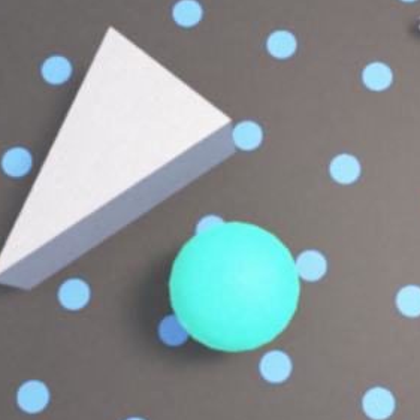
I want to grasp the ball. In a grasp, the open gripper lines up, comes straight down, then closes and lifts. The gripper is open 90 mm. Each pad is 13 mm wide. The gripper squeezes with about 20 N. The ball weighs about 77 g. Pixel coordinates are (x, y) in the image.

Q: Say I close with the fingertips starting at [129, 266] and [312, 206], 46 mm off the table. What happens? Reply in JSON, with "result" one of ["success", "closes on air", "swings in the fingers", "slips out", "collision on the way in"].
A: {"result": "slips out"}
